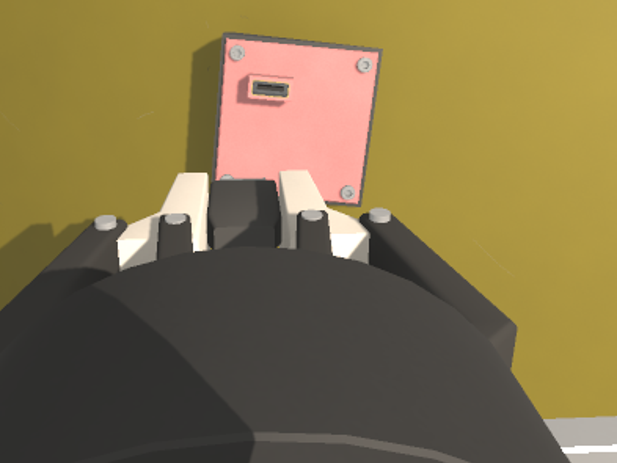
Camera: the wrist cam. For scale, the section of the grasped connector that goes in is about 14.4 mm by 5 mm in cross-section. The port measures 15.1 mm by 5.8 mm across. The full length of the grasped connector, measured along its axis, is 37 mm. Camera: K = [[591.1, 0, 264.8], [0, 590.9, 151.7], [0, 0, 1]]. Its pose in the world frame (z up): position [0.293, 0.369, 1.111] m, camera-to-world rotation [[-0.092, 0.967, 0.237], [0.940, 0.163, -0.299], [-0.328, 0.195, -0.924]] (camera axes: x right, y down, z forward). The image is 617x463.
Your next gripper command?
Swing the grasped connector's back end 3° left and 5° up in the image, pivoting on its tip. Roll it 6° clockwise, as seen from its back end. Shift the grasped connector 8.5 mm right and 20.3 mm up in the image. Then push it straight in.
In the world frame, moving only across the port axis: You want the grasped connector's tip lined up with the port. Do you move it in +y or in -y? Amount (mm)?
6.3 mm +y
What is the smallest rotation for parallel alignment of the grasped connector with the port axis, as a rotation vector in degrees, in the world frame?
[3, -5, 2]
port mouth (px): (270, 89)
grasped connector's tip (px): (243, 185)
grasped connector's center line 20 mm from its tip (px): (243, 212)
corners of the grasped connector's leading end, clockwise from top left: (219, 178), (266, 177), (266, 192), (220, 193)
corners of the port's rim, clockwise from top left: (253, 80), (288, 83), (287, 97), (252, 94)
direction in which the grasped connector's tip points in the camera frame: [-0.04, -0.32, 0.95]
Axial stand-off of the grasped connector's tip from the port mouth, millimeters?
Can't tell exactly from nearly end-on: roughly 57 to 83 mm. A look from the side would settle it.
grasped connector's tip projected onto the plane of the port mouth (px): (250, 135)
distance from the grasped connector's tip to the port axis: 22.1 mm
